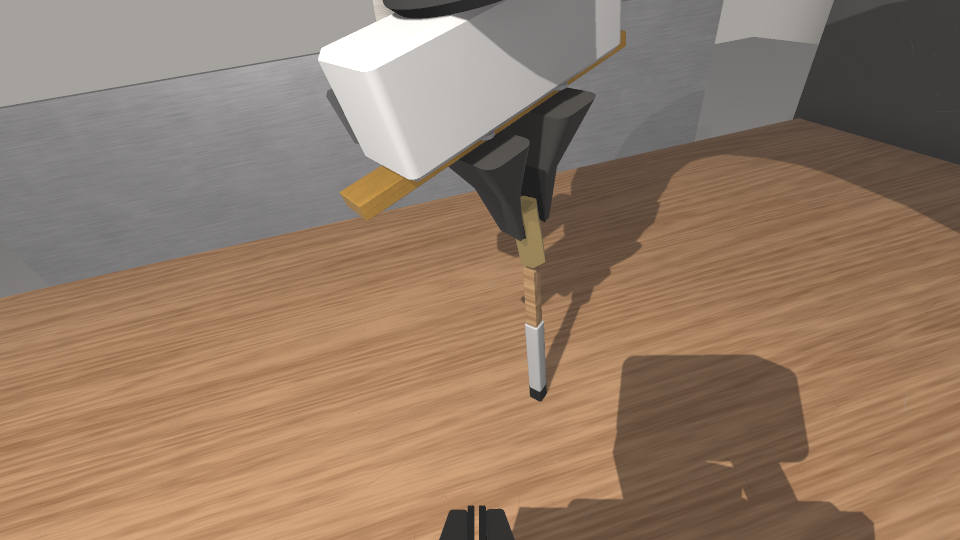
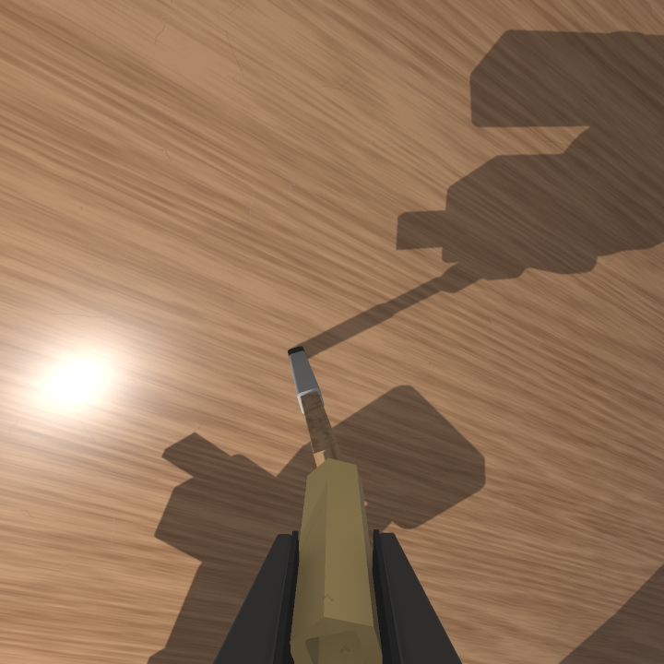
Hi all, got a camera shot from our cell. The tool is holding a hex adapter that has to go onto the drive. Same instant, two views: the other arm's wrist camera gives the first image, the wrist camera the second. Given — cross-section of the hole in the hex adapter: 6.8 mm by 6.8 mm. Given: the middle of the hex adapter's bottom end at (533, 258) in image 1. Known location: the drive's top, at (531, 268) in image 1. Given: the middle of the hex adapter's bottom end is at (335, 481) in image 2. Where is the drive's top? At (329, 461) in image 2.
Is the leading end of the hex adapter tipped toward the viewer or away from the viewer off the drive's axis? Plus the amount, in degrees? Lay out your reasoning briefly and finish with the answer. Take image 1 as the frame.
If it were straight, the hex adapter would be seen about 54° from end-on
It's seen about 45° from end-on
Its rear end leans 54 - 45 = 9° toward the viewer, so its leading end points away from the viewer
=> Away, 9 degrees
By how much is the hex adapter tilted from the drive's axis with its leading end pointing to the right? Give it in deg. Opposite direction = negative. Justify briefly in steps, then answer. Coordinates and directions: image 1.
Leading end at (533, 258)
30 mm back along its center line: (523, 209)
If it were straight, that would be at (530, 201)
The difference has a component of 7.1 px to the left
At about 2.39 px/mm, that's 7.1 / 2.39 = 3.0 mm
Its rear end leans asin(3.0 / 30) = 6° that way, so its leading end points to the right
=> 6
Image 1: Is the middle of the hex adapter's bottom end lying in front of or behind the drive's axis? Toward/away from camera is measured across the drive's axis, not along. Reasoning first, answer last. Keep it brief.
Image 1: leading end at (533, 258), drive at (531, 268)
Image 2: leading end at (335, 481), drive at (329, 461)
Let g be the gap along the axis, d the offset away from image 1's camera, and s the offset to the right in image 1
s ≈ 1.1 mm
In image 1 it looks 4.4 mm out along the axis: 0.8 g + 0.61 d = 4.4
In image 2 it looks 4.5 mm out along the axis: 0.55 g - 0.43 d + 0.71 s = 4.5
Solving: g = 6.1 mm, d = -0.8 mm
=> In front
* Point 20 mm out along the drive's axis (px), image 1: (529, 233)
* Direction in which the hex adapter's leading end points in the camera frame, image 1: [0.23, 0.67, 0.70]
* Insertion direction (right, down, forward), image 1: [0.12, 0.79, 0.60]
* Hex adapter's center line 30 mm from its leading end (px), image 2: (336, 634)
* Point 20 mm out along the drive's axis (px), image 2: (348, 523)
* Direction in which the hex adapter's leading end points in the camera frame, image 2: [-0.01, -0.25, 0.97]
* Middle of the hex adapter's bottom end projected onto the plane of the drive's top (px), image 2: (330, 465)
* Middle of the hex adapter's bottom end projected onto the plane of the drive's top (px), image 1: (533, 268)
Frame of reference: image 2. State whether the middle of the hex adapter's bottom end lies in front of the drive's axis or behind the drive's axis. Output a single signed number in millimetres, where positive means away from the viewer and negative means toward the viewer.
1.4
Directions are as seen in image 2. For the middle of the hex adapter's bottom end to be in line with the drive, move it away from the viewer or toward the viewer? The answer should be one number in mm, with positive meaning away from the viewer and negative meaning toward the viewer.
-1.4
